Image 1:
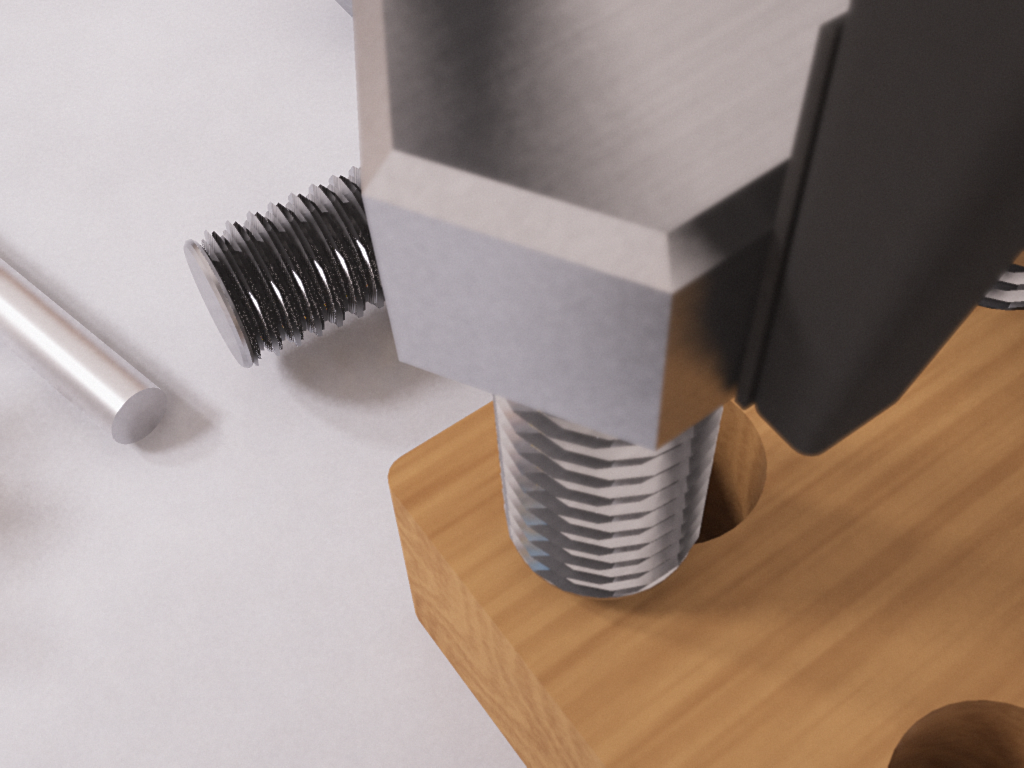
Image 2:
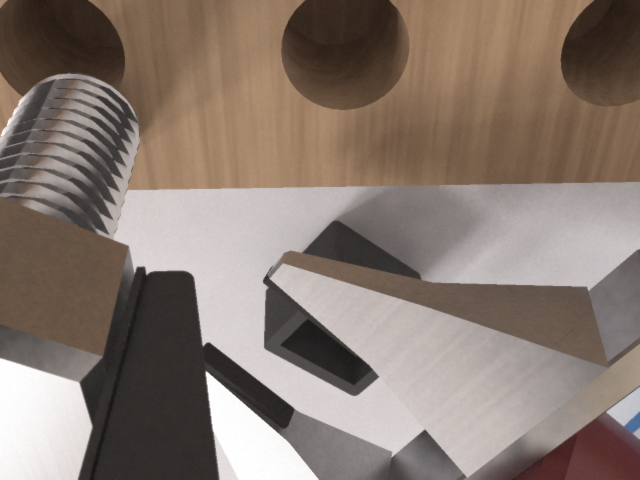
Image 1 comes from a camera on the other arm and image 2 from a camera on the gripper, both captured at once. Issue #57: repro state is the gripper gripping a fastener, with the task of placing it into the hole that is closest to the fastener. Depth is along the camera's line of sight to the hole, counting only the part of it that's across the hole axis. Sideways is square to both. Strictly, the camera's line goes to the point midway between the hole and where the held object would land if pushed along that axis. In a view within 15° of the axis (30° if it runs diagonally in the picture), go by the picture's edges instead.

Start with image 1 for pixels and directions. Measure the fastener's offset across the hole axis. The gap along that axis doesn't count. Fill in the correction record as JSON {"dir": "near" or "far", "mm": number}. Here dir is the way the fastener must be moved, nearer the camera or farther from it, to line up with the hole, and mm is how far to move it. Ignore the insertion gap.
{"dir": "far", "mm": 9}

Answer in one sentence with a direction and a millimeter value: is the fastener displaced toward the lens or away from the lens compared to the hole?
It is displaced 9 mm toward the lens.

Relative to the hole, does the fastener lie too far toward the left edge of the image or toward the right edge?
It lies too far toward the left edge.

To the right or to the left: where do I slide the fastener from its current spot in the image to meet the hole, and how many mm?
To the right, 6 mm

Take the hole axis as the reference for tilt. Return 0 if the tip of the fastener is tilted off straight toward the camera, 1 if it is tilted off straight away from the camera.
1
